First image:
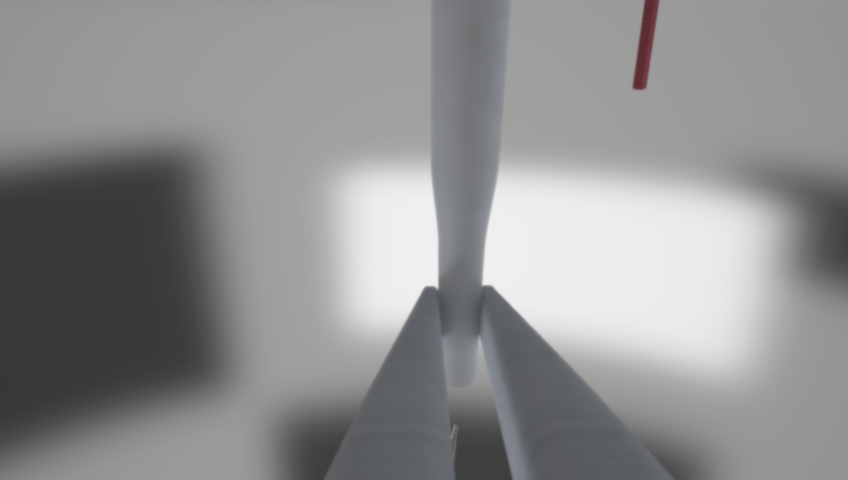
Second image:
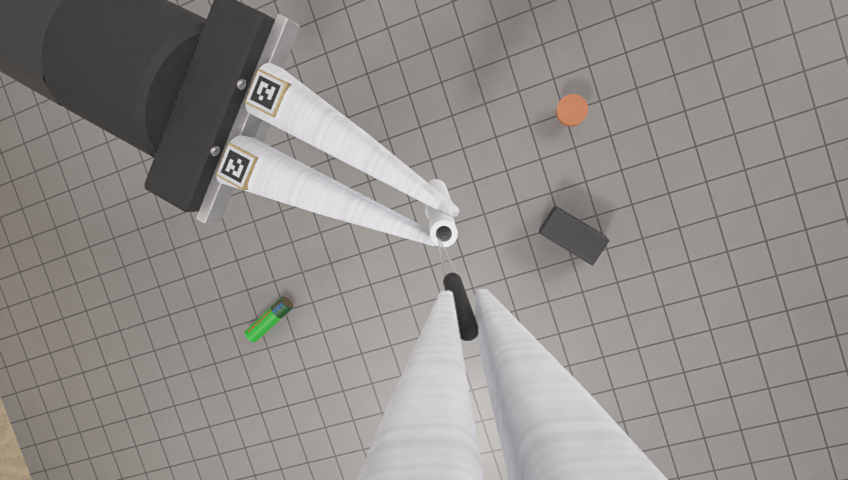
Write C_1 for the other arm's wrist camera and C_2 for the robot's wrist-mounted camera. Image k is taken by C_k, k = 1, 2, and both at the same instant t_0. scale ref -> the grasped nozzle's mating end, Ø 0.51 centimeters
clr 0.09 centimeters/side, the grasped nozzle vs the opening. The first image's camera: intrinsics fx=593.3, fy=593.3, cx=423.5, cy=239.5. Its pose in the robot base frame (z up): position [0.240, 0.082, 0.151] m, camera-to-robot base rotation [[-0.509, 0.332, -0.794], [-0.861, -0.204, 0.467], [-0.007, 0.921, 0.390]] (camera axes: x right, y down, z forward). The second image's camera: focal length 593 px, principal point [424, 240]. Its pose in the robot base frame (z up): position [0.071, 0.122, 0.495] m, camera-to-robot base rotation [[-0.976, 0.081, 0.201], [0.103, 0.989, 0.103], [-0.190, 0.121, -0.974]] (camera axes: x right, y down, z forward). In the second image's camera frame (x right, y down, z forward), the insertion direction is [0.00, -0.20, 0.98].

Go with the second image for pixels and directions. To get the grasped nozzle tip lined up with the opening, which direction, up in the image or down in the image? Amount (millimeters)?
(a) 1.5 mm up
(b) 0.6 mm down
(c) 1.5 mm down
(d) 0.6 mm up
c

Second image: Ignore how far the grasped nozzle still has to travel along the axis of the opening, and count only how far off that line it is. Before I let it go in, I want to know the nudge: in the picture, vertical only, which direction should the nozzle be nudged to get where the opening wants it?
Down

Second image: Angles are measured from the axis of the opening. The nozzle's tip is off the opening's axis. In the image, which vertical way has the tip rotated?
Up

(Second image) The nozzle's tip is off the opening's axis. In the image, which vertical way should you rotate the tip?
Down

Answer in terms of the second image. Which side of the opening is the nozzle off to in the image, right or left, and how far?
Left, 2.5 mm

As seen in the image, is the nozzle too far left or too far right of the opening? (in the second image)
Too far left

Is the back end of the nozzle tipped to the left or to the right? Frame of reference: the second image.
right

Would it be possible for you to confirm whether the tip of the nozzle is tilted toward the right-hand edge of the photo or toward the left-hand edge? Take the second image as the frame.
It is tilted toward the left-hand edge.
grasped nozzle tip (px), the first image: [456, 423]
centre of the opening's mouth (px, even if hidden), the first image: [456, 372]
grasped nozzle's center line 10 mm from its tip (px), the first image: [453, 440]
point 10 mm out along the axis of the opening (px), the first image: [455, 395]
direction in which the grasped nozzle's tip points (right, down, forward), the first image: [0.07, -0.75, -0.66]
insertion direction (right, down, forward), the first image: [0.00, -0.82, -0.57]
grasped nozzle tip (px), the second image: [439, 239]
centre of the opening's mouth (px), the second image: [443, 233]
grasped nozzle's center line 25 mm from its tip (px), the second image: [445, 261]
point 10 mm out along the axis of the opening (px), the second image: [444, 238]
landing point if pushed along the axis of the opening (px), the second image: [437, 230]
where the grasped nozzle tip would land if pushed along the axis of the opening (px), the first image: [458, 380]
